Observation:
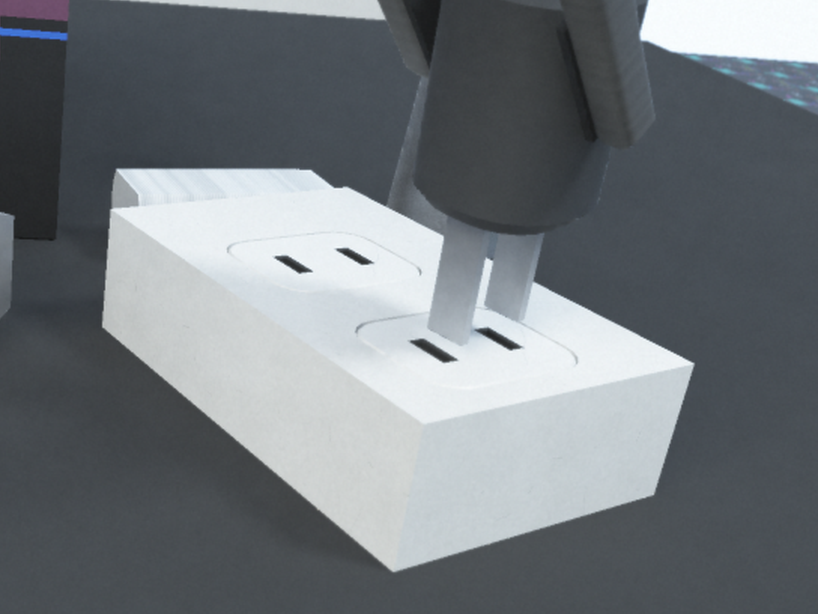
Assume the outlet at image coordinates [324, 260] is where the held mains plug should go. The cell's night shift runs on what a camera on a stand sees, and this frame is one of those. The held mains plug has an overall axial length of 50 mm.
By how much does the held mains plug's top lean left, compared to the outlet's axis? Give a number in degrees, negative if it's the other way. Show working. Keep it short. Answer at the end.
Tip at (475, 326)
30 mm back along its center line: (517, 124)
If it were straight, that would be at (521, 119)
The difference has a component of 3.3 px left
At about 7.73 px/mm, that's 3.3 / 7.73 = 0.4 mm
Its top leans asin(0.4 / 30) = 1° that way, so its tip points right
=> 1
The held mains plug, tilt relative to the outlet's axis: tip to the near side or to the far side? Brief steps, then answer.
If it were straight, the held mains plug would be seen about 69° from end-on
It's seen about 64° from end-on
Its top leans 69 - 64 = 5° to the near side, so its tip points to the far side
=> far side
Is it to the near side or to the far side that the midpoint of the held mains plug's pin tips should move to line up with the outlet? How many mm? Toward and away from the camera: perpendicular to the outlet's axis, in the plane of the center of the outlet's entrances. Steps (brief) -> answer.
Tip at (475, 326), outlet at (324, 260)
Gap along the axis ≈ 2.7 mm
Pushed straight in, it lands at (471, 343)
Its miss has a component of 57.0 px to the near side
Scale that way ≈ 2.33 px/mm
Offset = 57.0 / 2.33 = 24.5 mm
=> 24.5 mm to the far side
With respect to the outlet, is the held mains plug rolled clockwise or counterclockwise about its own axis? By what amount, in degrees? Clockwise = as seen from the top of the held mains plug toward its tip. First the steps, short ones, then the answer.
Across its tip, its midline runs from (458, 317) to (492, 334)
Matched to the outlet, that would run from (461, 316) to (490, 335)
So it's rolled about 9° counterclockwise
=> 9 degrees counterclockwise
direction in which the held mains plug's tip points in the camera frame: [-0.07, 0.85, 0.52]
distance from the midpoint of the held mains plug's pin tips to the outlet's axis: 34.6 mm
